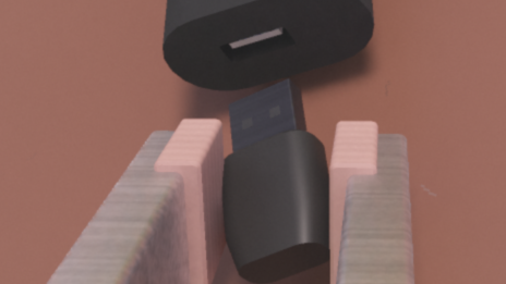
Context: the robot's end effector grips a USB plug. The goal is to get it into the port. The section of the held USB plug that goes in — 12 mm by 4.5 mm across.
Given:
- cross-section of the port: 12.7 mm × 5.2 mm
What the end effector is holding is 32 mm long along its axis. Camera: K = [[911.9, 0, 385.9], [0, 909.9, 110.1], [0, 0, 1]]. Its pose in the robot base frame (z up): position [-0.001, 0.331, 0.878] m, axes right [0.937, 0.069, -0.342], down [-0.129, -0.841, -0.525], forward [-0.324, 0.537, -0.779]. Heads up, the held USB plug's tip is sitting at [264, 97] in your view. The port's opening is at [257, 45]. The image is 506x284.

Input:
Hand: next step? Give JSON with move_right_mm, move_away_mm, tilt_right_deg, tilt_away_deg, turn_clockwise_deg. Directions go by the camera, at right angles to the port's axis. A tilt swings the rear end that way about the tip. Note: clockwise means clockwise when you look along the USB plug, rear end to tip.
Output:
{"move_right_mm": -1.3, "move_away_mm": -0.7, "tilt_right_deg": -6, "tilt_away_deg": 1, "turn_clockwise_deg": 4}

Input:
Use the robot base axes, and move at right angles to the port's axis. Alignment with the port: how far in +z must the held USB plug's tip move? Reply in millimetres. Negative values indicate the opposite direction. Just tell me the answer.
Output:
1.2

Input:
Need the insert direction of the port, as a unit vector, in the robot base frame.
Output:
[-0.15, 0.99, 0.00]

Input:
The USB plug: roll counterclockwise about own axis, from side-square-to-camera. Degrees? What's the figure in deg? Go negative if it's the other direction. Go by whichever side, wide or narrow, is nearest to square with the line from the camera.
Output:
26

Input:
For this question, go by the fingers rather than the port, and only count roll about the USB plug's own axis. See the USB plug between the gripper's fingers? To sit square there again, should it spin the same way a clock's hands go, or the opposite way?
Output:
It should spin the same way as a clock's hands, by 25°.

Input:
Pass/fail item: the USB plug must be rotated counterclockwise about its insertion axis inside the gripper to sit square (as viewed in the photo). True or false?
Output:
False

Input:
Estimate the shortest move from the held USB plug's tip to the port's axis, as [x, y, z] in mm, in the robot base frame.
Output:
[-0.8, -0.1, 1.2]
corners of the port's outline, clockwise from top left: [218, 46], [284, 26], [296, 44], [232, 63]
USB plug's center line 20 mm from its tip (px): [277, 196]
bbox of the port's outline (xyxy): [218, 26, 296, 63]
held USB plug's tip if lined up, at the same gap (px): [257, 94]
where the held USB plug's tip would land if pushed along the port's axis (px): [264, 47]
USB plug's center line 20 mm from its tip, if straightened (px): [263, 198]
